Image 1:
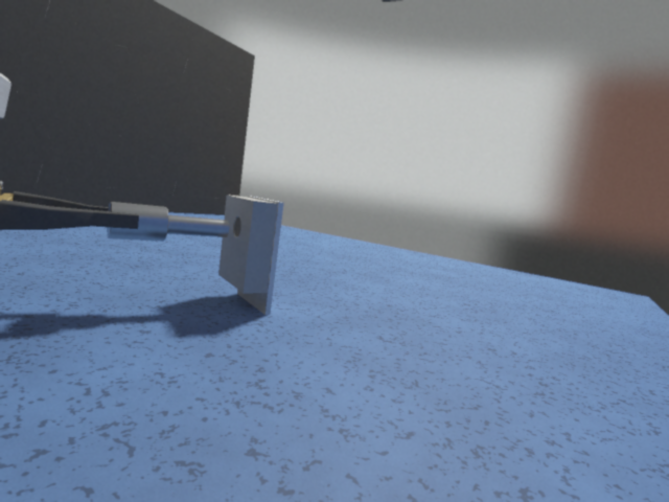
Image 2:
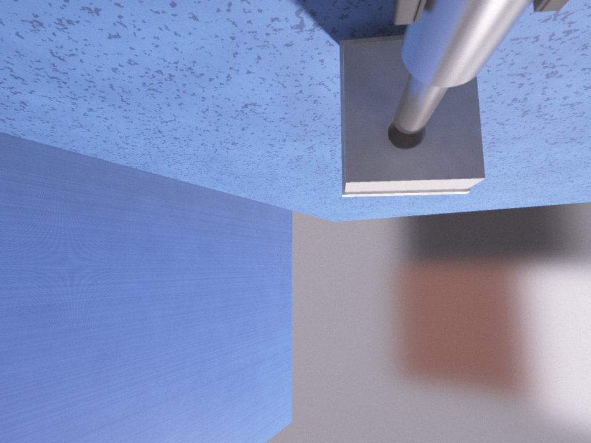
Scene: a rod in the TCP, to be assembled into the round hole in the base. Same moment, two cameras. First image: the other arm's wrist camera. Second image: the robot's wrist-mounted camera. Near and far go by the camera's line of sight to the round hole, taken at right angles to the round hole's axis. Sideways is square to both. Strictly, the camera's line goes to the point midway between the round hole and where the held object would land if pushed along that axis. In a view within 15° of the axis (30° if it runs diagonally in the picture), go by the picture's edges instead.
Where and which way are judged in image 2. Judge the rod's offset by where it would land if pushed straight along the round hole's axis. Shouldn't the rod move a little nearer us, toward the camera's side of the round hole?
Yes

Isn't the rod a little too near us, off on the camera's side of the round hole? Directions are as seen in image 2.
No

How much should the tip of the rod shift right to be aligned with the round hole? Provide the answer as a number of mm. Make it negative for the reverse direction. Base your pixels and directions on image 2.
+1

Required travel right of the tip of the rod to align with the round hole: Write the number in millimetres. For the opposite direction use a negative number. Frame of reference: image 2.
+1
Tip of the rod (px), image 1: (226, 228)
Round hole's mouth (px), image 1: (237, 227)
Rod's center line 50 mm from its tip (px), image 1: (156, 223)
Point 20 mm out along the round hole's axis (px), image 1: (211, 225)
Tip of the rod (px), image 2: (409, 118)
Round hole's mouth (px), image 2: (405, 131)
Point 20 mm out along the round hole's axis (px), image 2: (416, 110)
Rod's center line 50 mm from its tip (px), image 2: (451, 35)
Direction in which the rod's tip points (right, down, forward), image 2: [0.13, 0.14, 0.98]
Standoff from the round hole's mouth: 9 mm
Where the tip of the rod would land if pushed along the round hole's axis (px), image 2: (405, 127)
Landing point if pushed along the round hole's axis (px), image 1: (236, 229)
